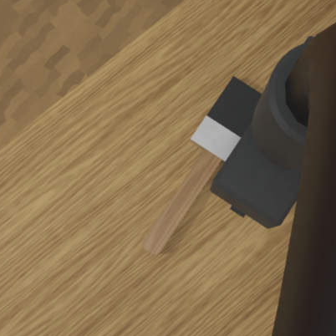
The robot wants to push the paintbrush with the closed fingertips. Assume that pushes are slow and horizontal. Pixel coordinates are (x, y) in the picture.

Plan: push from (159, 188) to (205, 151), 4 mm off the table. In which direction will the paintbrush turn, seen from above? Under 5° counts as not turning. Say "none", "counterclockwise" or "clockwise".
none
